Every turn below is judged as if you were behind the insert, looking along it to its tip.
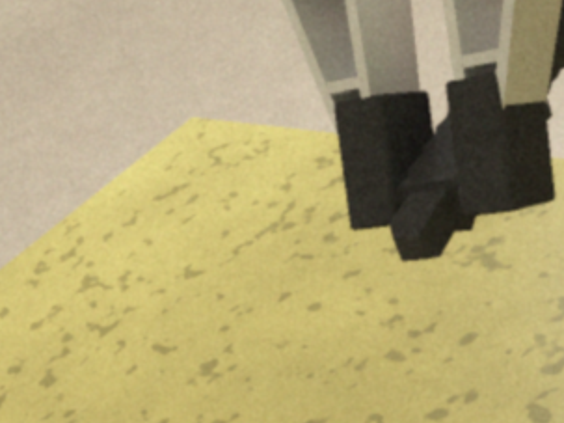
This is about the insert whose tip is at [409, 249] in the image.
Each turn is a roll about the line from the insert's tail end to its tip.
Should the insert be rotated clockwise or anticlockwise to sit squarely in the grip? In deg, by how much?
clockwise, 1 deg
